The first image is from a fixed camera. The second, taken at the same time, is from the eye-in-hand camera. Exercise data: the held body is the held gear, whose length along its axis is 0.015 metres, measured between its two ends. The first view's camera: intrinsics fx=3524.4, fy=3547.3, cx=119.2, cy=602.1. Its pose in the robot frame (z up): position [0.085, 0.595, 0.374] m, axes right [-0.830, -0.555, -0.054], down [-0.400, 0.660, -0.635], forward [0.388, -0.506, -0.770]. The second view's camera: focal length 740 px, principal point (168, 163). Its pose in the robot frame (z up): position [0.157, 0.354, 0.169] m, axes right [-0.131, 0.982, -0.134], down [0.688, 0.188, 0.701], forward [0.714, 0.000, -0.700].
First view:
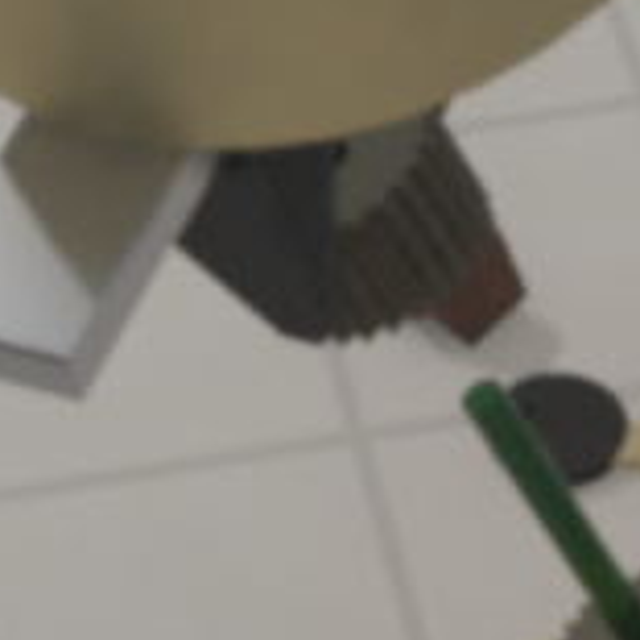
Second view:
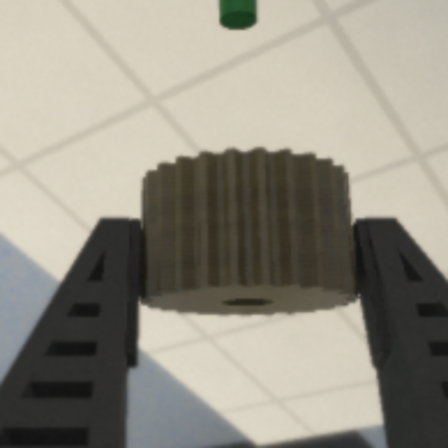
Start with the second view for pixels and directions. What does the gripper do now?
It's lined up and straight, so push it straight on.
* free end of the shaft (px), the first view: (481, 395)
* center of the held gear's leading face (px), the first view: (387, 257)
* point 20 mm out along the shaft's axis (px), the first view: (400, 273)
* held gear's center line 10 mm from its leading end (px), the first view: (345, 192)
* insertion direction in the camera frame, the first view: [0.49, 0.62, 0.61]
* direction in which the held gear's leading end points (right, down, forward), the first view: [0.49, 0.62, 0.61]
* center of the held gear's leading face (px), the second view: (243, 181)
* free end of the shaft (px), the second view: (238, 20)
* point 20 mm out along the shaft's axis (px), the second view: (243, 161)
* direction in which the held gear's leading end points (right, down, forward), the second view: [0.00, -0.95, 0.32]
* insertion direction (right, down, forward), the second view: [0.00, -0.95, 0.32]
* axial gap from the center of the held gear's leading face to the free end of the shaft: 23 mm
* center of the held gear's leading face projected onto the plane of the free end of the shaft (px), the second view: (238, 22)
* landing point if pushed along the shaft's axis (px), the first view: (478, 395)
